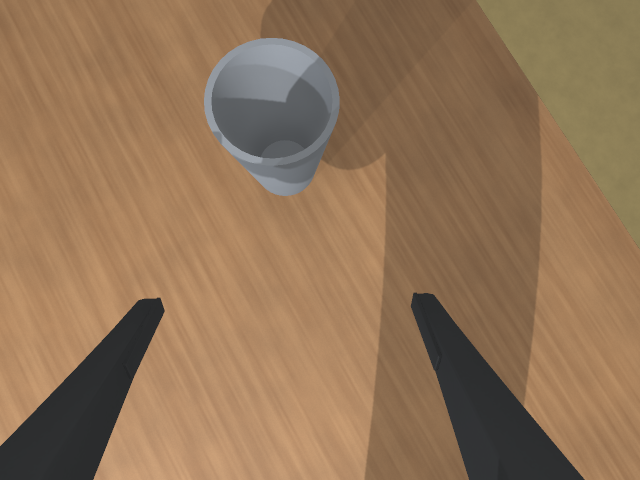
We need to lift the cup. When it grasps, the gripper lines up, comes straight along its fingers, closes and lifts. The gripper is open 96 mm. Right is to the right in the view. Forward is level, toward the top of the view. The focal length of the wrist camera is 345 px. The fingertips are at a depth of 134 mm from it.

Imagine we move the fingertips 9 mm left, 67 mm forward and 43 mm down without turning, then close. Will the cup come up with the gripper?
No.

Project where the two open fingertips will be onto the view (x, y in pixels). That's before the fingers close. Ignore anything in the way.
[187, 169] and [368, 168]

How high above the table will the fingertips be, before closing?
73 mm
